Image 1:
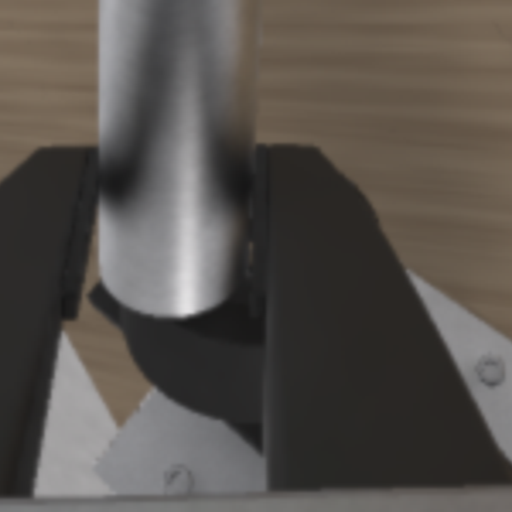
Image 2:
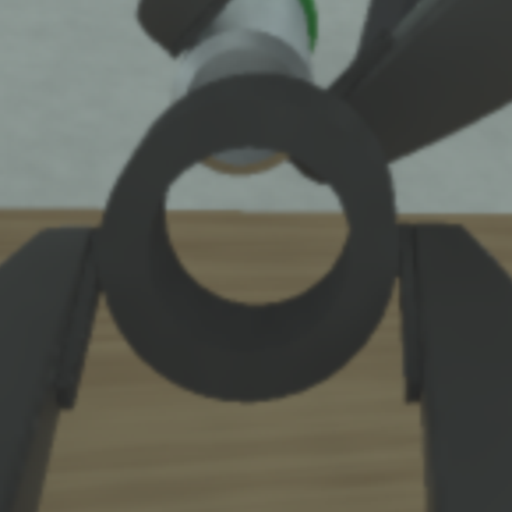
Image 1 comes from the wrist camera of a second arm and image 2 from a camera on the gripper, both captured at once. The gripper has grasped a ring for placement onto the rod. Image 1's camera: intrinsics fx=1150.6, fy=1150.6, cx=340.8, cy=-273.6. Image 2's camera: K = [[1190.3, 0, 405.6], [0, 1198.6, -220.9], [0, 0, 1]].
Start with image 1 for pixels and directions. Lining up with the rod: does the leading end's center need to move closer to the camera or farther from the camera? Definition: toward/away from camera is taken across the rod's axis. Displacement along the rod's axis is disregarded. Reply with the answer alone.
Closer
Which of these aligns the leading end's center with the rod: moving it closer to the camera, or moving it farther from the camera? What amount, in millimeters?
8 mm closer
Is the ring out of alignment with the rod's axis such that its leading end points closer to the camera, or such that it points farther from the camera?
Closer
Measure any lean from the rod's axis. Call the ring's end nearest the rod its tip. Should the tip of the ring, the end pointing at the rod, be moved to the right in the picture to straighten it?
No
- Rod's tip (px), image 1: [175, 269]
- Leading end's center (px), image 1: [256, 233]
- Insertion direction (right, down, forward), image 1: [0.06, -0.95, -0.31]
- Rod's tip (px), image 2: [243, 105]
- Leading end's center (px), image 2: [258, 210]
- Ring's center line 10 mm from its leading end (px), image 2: [252, 239]
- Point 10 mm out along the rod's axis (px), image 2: [240, 125]
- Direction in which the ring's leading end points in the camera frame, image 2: [-0.04, 0.01, 1.00]
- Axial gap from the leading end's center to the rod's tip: 1 mm
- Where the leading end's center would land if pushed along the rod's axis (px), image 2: [259, 207]
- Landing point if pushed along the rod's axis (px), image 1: [256, 225]
